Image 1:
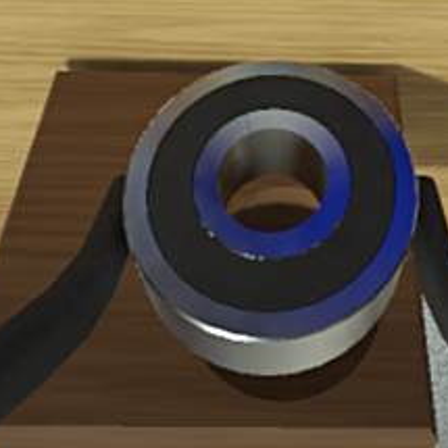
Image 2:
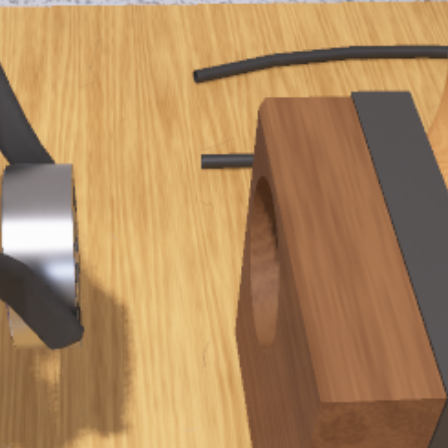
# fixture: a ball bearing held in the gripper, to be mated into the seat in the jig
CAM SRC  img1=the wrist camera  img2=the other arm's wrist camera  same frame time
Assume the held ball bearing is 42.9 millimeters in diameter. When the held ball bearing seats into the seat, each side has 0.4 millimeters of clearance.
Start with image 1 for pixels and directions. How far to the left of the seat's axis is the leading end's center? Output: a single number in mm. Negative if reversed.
2.1
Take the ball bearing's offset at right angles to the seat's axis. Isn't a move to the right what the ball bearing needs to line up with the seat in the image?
Yes
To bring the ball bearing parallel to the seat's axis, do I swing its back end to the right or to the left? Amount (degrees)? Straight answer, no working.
0°
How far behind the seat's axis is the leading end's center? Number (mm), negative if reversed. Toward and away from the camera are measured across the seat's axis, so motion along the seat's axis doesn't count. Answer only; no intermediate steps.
-6.6
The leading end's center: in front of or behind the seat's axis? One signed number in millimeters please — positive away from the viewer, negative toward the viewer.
-6.6
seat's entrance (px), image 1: (284, 282)
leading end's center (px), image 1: (273, 222)
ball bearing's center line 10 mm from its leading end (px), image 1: (272, 193)
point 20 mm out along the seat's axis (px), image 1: (285, 245)
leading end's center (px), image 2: (76, 256)
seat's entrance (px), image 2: (263, 266)
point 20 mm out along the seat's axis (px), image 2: (182, 268)
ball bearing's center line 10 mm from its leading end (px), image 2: (34, 258)
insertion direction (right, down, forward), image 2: [1.00, -0.04, 0.07]
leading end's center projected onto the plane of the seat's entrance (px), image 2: (266, 251)
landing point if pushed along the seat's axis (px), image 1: (275, 316)
